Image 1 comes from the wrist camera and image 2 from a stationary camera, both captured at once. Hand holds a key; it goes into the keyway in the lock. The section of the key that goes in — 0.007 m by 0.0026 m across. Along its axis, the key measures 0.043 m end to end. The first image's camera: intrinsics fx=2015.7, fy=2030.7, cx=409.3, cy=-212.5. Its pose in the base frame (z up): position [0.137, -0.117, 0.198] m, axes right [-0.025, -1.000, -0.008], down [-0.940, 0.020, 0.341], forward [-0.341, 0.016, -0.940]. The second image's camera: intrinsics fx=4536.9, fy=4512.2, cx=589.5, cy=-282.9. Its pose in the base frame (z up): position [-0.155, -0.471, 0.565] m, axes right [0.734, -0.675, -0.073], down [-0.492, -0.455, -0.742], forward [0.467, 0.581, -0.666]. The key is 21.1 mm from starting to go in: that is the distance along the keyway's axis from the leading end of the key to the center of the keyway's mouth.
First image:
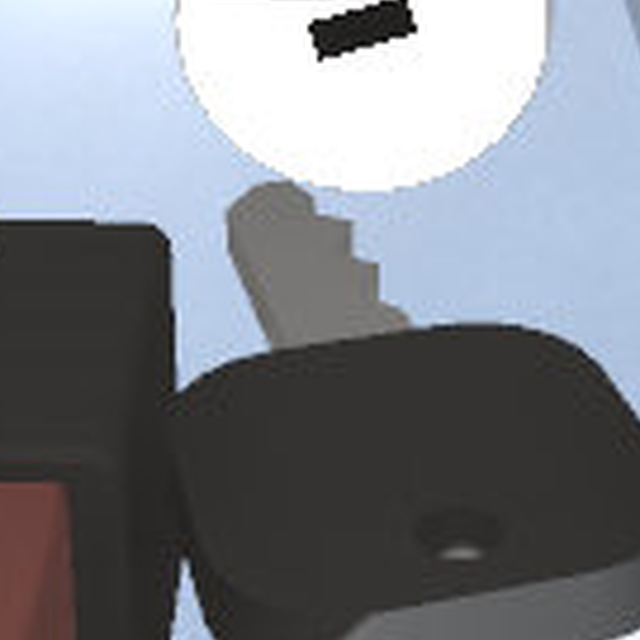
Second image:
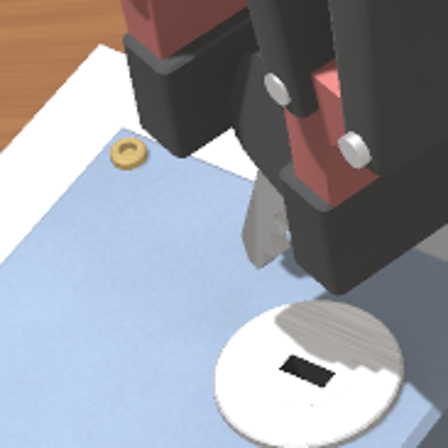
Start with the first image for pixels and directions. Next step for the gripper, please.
Swing the key's back end 16° to the left and 8° further from the camera, pivoting on its tip. Twist it 18° anticlockwise, as seen from its back end. Move the key 4.8 mm to the right and 1.9 mm nearer to the camera. Then guide it straight in.
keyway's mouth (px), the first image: (362, 27)
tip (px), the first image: (273, 201)
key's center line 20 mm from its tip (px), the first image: (353, 359)
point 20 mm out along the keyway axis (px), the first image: (352, 173)
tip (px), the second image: (260, 260)
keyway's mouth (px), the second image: (307, 371)
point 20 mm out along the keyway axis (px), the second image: (290, 279)
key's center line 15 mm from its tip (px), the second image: (276, 202)
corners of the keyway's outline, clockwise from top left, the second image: (291, 353), (336, 372), (323, 388), (278, 369)
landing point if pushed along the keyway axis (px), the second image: (278, 357)
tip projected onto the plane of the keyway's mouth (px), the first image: (294, 44)

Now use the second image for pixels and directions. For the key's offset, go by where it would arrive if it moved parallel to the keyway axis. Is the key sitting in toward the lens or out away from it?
out

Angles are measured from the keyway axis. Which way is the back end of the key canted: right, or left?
It's canted right.
